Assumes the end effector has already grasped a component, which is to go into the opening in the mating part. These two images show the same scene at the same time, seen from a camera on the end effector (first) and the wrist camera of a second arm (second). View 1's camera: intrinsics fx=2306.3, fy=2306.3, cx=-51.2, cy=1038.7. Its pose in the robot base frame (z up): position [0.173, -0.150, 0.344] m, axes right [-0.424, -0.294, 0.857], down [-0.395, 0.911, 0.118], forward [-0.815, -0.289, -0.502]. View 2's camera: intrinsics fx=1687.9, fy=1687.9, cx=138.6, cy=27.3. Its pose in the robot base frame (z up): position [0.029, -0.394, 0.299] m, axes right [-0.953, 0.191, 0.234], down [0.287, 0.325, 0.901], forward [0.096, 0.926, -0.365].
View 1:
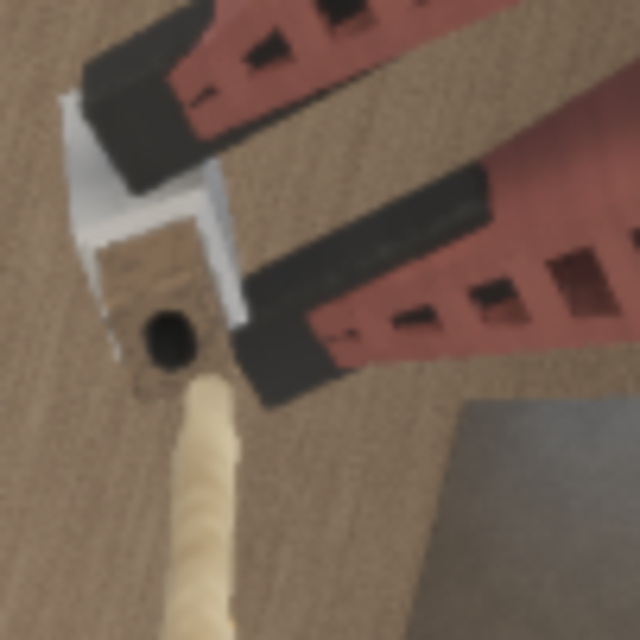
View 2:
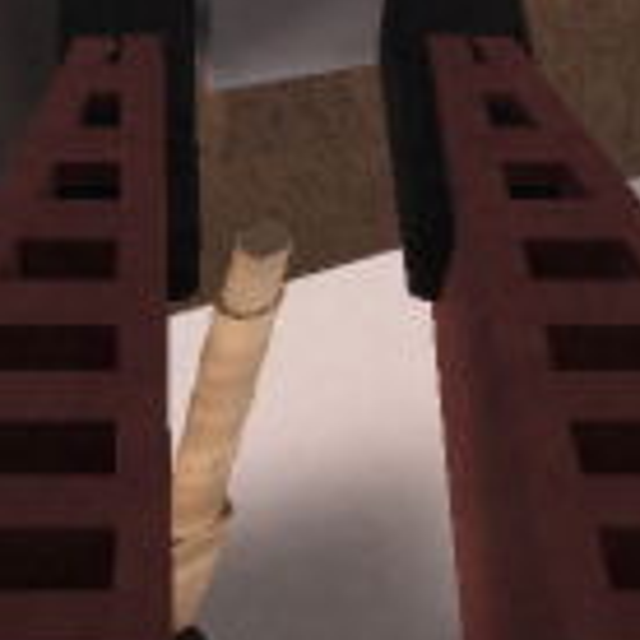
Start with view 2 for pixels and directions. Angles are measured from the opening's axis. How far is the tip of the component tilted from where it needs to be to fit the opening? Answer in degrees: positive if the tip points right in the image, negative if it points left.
+8°
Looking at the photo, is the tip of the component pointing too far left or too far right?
It's pointing too far right.
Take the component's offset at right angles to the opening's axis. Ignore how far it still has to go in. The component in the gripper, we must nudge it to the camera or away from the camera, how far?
Away from the camera, 3 mm.
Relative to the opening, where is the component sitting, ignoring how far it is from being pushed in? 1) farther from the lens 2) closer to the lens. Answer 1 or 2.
2
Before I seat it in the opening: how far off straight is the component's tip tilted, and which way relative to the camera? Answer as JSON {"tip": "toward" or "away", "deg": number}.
{"tip": "toward", "deg": 2}
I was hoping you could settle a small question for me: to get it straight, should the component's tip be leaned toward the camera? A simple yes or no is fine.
No
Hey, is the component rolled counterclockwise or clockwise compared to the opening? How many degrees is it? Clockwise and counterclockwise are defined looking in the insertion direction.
Clockwise, 20 degrees
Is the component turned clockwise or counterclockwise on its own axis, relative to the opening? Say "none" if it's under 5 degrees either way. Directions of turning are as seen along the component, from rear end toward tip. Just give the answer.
Clockwise
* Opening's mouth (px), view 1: (170, 341)
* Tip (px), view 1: (209, 404)
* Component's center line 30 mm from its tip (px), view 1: (197, 610)
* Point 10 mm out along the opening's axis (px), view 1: (179, 408)
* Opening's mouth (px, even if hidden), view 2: (270, 118)
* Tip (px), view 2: (265, 240)
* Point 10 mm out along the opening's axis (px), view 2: (267, 200)
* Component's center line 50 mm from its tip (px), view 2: (185, 531)
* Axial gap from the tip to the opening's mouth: 12 mm
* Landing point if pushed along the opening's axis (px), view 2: (269, 141)
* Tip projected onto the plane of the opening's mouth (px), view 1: (197, 322)
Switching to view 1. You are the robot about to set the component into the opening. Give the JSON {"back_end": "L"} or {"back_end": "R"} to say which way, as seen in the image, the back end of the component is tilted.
{"back_end": "L"}
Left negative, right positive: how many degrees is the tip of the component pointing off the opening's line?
6°
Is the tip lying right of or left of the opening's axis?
Right
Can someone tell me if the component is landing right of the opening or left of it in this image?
It's landing right of it.
